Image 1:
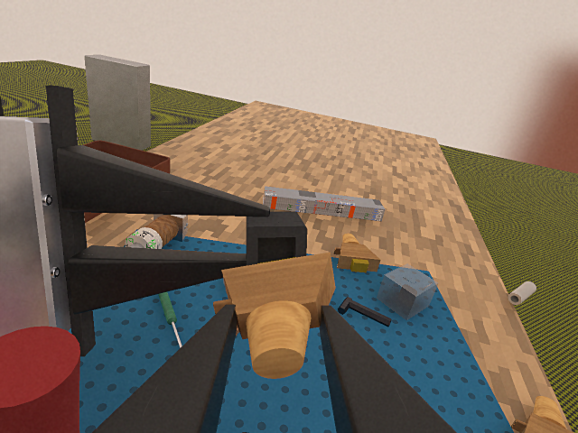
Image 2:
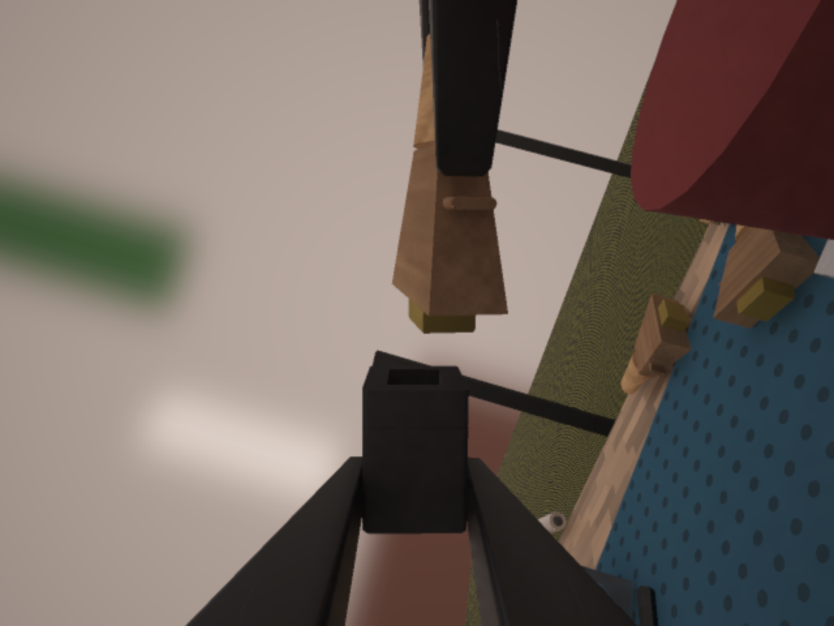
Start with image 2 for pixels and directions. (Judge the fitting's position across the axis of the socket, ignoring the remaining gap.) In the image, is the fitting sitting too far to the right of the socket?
Yes
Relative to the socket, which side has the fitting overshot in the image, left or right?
Right
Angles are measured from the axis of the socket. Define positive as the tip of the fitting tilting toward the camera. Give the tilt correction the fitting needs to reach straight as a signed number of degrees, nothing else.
5
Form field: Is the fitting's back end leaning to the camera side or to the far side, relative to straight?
The back end leans 5° to the camera side.
